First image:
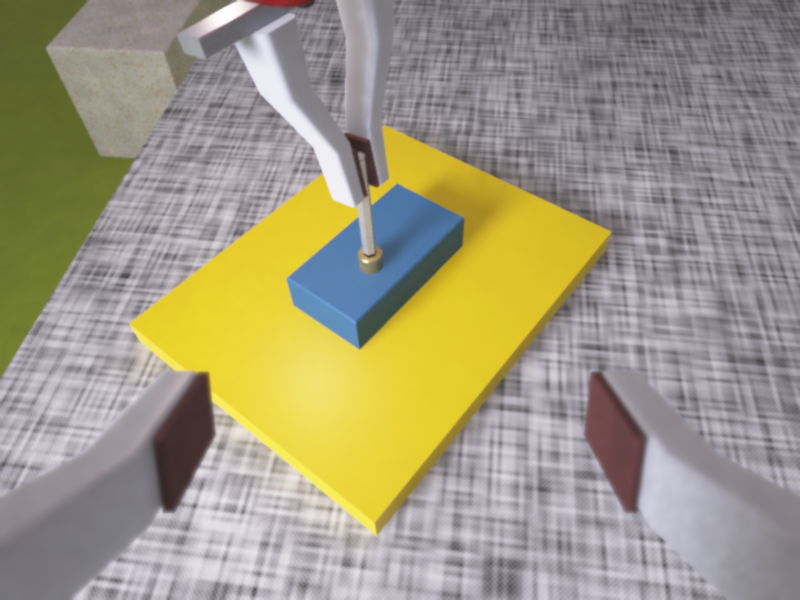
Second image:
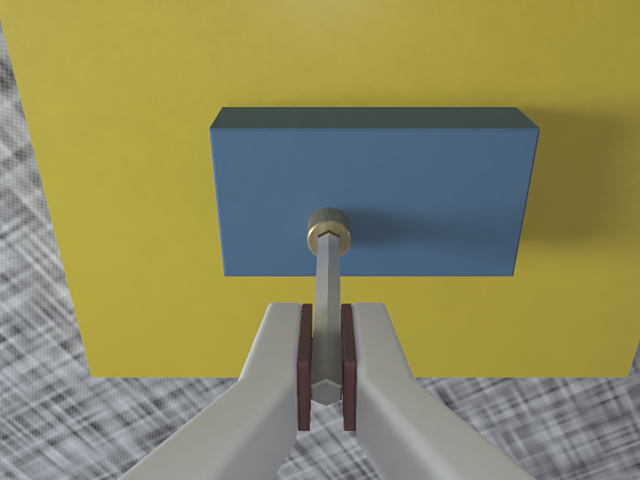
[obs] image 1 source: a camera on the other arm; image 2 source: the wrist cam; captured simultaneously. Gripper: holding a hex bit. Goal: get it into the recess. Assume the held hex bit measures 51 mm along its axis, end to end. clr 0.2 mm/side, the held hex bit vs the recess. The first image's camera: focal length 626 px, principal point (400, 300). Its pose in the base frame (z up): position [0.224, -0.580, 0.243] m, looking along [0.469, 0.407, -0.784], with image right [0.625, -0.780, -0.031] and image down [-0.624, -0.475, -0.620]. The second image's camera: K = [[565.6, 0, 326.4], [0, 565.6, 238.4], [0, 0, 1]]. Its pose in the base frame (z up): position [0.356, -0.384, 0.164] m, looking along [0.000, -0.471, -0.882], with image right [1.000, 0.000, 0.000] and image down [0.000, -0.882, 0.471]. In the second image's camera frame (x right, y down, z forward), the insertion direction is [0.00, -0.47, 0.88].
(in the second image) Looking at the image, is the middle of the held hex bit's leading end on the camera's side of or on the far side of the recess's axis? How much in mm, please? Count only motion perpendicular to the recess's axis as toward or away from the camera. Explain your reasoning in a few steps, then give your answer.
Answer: The second image: leading end at (328, 242), recess at (329, 241)
The first image: leading end at (369, 250), recess at (370, 252)
Let g be the gap along the axis, d the offset away from the second image's camera, and s the offset to the right in the second image
s ≈ -0.1 mm
In the second image it looks 0.4 mm out along the axis: 0.47 g + 0.88 d = 0.4
In the first image it looks 0.8 mm out along the axis: 0.68 g - 0.51 d + 0.53 s = 0.8
Solving: g = 1.1 mm, d = -0.2 mm
Answer: camera's side, 0.2 mm
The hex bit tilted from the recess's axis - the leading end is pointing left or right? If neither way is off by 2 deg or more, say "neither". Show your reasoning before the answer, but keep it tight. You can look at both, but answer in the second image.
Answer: Leading end at (328, 242)
50 mm back along its center line: (326, 387)
If it were straight, that would be at (329, 388)
The difference has a component of 3.3 px left
At about 6.11 px/mm, that's 3.3 / 6.11 = 0.5 mm
Its back end leans asin(0.5 / 50) = 1° that way, so its leading end points right
Answer: neither
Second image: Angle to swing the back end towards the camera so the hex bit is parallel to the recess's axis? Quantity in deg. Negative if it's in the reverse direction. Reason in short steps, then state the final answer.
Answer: Leading end at (328, 242)
50 mm back along its center line: (326, 387)
If it were straight, that would be at (329, 388)
The difference has a component of 0.8 px towards the camera
At about 4.63 px/mm, that's 0.8 / 4.63 = 0.2 mm
Its back end leans asin(0.2 / 50) = 0° that way
Answer: 0
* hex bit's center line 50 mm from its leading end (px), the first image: (359, 159)
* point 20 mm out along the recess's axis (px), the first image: (366, 219)
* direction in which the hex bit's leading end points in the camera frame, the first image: [0.04, 0.61, 0.79]
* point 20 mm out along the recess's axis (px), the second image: (329, 285)
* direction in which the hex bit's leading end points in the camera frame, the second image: [0.01, -0.47, 0.88]
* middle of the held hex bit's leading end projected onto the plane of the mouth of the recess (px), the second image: (328, 240)
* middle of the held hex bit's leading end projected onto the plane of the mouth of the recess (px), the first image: (369, 252)
